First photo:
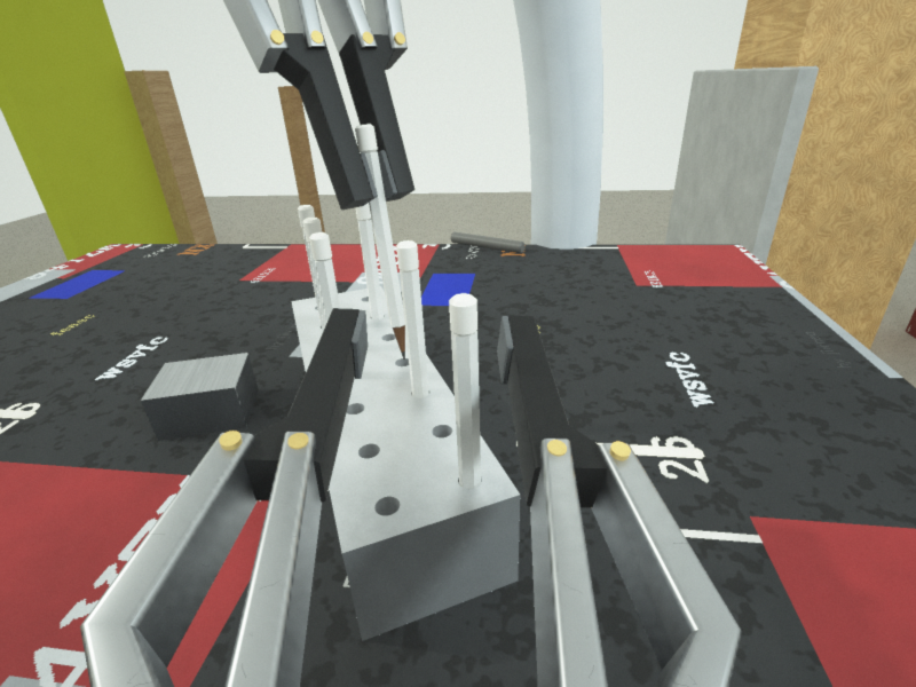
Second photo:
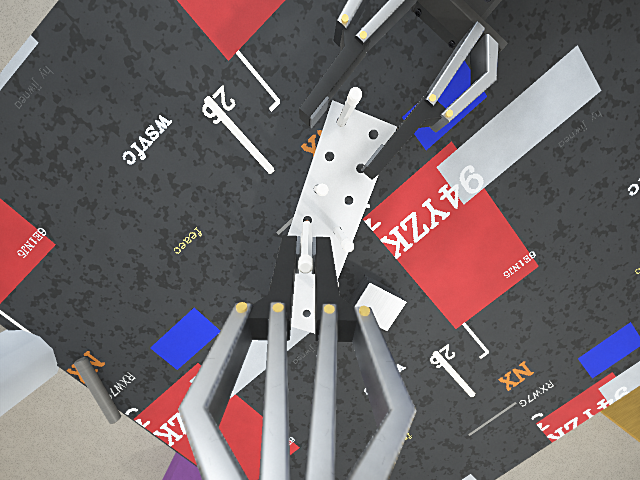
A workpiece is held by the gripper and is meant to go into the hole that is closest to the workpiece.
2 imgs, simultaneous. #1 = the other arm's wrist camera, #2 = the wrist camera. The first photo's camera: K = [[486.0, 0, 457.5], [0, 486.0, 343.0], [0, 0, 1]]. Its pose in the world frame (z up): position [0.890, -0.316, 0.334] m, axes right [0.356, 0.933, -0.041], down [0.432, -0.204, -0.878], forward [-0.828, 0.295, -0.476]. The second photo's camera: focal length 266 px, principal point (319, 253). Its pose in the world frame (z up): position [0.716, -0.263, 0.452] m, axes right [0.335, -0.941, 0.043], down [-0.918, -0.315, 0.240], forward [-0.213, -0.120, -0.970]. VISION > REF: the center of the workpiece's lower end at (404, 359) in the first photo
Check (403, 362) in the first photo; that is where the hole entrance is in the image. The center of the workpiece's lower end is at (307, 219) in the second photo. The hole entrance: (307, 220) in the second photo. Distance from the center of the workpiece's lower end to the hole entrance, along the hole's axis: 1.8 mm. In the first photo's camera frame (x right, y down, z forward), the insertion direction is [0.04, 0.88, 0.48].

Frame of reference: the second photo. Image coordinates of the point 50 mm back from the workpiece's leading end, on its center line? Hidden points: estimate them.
(306, 236)
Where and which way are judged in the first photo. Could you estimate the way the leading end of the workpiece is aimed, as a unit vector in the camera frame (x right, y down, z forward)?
[0.11, 0.92, 0.38]
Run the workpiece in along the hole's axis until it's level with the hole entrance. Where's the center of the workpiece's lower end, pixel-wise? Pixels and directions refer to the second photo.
(307, 219)
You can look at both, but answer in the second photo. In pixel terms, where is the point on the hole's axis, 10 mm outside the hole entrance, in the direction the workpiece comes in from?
(307, 221)
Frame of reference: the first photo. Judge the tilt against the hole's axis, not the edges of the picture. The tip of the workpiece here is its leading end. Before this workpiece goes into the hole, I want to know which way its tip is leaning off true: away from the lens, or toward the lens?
Toward the lens
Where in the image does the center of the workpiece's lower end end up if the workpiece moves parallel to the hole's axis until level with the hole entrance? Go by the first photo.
(404, 362)
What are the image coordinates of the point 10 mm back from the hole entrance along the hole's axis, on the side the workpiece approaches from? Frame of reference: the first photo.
(401, 344)
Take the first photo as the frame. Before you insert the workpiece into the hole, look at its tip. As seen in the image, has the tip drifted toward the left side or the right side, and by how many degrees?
The right side, 3 degrees
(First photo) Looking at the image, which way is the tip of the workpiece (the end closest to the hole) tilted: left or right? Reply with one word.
right
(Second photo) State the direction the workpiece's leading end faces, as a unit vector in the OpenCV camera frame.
[-0.03, -0.36, 0.93]
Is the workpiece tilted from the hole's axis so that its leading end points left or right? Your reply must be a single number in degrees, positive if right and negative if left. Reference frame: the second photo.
0
